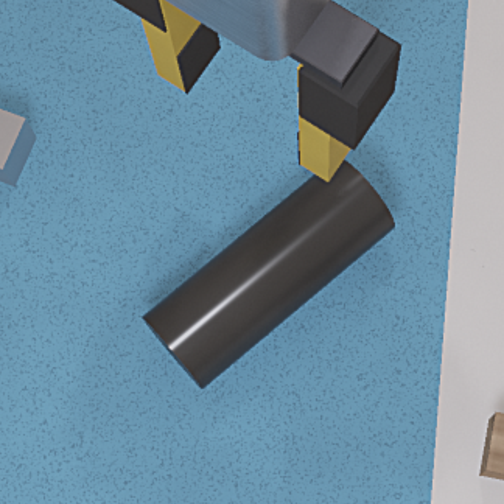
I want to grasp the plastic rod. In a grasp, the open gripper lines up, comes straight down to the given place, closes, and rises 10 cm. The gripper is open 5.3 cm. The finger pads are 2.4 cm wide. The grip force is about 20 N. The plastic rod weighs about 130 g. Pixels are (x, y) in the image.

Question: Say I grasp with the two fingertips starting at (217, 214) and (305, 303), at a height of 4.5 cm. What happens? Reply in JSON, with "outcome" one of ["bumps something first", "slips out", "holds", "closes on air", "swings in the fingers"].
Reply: {"outcome": "closes on air"}
